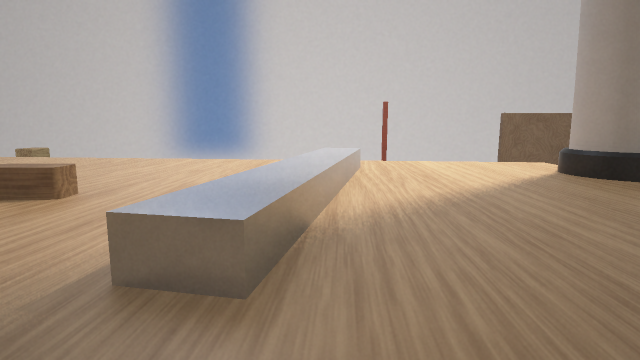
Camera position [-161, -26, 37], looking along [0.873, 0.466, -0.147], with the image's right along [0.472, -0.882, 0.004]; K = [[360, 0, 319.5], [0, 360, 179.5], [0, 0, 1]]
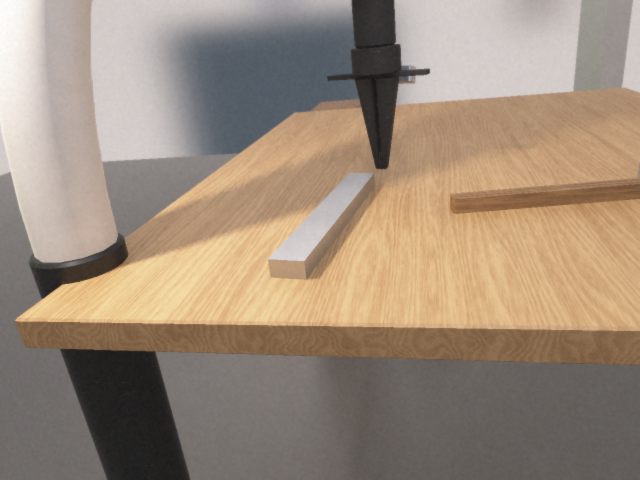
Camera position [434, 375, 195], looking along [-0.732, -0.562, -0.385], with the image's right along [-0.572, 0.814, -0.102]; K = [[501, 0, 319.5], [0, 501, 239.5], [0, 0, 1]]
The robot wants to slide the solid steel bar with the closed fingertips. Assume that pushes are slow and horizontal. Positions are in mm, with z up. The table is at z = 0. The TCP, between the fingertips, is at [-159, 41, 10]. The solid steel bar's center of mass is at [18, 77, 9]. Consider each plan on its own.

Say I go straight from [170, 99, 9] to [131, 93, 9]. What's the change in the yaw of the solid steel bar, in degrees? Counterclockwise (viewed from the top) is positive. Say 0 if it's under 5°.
0

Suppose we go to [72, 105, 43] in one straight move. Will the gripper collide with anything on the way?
Yes

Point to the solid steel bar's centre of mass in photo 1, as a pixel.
[309, 176]

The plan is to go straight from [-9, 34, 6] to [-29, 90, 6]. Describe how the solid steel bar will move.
It slides, and turns clockwise by about 20° (seen from above).

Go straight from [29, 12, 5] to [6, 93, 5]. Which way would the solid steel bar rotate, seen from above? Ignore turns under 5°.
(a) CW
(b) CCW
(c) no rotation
a

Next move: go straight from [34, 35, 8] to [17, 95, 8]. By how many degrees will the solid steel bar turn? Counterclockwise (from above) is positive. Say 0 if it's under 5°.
14

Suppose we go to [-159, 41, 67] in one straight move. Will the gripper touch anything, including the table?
No

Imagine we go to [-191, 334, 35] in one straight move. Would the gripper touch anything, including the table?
No.

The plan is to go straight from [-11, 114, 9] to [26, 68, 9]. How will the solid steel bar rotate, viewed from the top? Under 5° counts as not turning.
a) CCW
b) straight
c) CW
b
